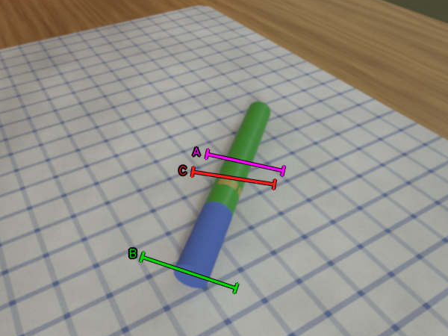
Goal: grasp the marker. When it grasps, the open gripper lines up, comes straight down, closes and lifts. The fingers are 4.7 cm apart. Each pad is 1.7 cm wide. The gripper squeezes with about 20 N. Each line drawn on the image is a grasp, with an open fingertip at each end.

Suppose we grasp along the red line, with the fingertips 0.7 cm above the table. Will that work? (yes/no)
yes
